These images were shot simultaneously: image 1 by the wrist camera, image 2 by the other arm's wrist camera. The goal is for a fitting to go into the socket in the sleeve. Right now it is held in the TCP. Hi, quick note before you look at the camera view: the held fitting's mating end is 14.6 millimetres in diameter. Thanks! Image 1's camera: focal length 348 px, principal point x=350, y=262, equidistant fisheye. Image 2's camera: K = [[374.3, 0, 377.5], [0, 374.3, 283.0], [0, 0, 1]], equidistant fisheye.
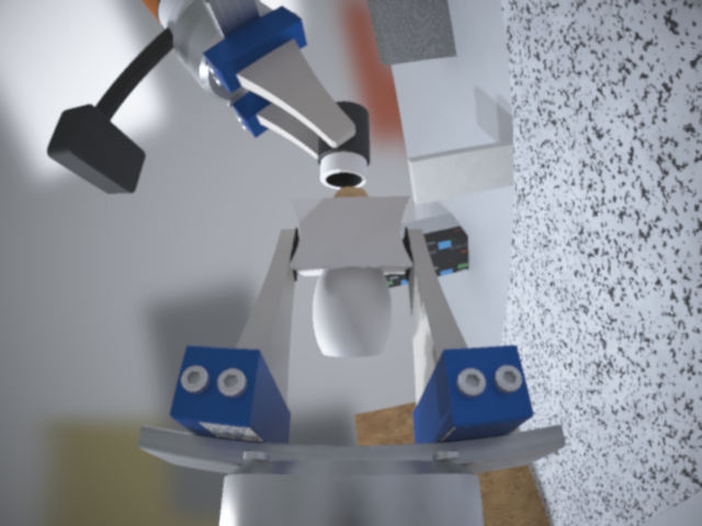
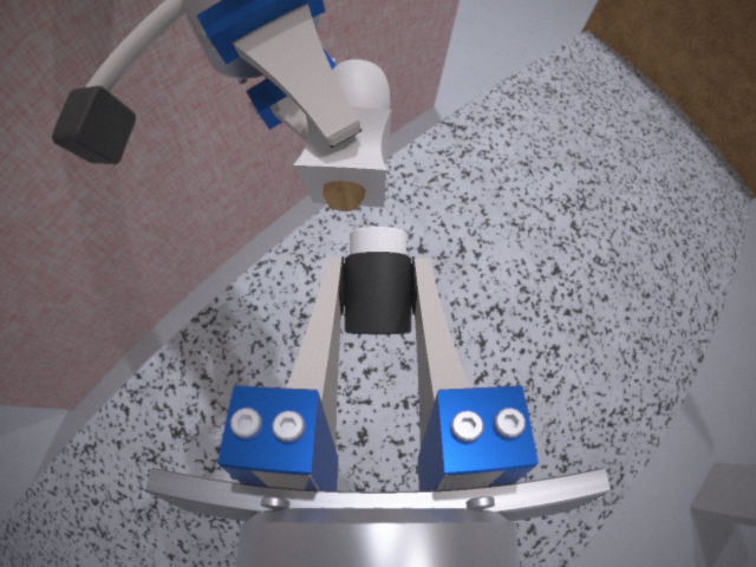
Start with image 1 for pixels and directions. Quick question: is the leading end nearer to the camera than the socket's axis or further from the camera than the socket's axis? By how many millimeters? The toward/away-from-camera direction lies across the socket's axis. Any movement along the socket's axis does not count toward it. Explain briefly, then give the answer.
Image 1: leading end at x=351, y=191, socket at x=343, y=180
Image 2: leading end at x=342, y=207, socket at x=378, y=233
Let g be the gap along the axis, d the offset away from image 1's camera, and s the offset to the right in image 1
s ≈ 2.8 mm
In image 1 it looks 3.8 mm out along the axis: 0.9 g + 0.43 d = 3.8
In image 2 it looks -12.1 mm across the axis (right is positive): 1.0 d + 0.06 s = -12.1
Solving: g = 10.1 mm, d = -12.3 mm
So: nearer, 12.3 mm

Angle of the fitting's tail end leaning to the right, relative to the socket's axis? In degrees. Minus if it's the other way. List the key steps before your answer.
Leading end at x=351, y=191
50 mm back along its center line: x=352, y=335
If it were straight, that would be at x=351, y=336
The difference has a component of 1.7 px to the right
At about 3.05 px/mm, that's 1.7 / 3.05 = 0.6 mm
Its tail end leans asin(0.6 / 50) = 1° that way, so its leading end points to the left
So: 1

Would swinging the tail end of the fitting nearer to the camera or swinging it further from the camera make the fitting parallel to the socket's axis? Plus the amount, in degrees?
nearer, 5°
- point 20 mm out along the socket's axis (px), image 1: x=343, y=228
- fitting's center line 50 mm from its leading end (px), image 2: x=356, y=86
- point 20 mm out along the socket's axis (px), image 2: x=378, y=176
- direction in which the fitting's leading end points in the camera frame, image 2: [-0.08, 0.99, -0.10]
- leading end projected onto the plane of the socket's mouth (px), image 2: x=341, y=235
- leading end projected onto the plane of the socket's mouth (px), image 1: x=351, y=166
